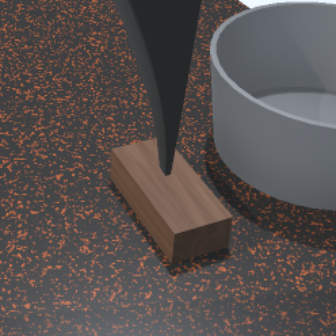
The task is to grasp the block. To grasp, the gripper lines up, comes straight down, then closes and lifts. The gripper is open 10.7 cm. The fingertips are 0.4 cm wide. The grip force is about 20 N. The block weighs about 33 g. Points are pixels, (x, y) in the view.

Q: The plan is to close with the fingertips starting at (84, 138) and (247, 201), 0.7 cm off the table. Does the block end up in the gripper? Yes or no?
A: No
